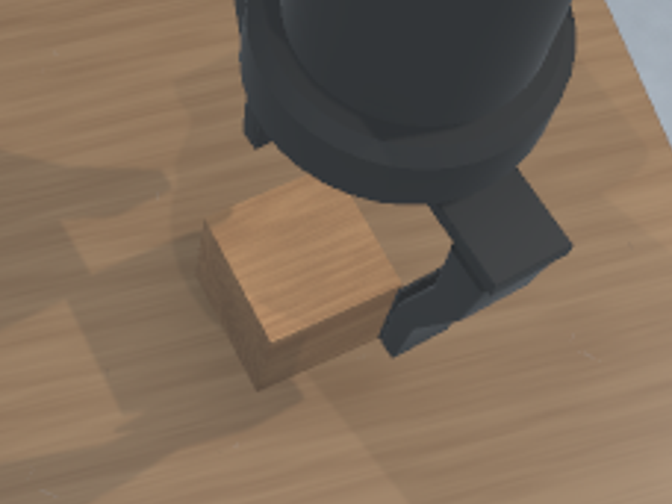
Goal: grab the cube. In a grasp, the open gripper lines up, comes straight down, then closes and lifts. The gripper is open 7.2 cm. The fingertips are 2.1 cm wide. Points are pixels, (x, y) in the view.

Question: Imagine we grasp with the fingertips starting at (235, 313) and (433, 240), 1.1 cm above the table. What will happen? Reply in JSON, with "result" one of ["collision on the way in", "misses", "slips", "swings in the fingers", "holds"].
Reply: {"result": "collision on the way in"}
